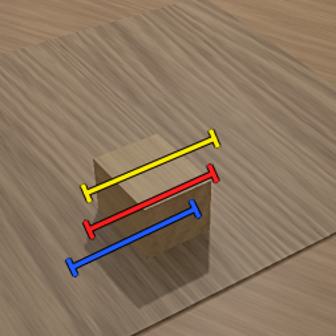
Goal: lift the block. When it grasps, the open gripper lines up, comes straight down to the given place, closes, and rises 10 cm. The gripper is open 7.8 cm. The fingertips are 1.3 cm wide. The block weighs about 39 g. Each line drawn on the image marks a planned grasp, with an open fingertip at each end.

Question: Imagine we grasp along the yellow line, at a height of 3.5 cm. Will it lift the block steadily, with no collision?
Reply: No.
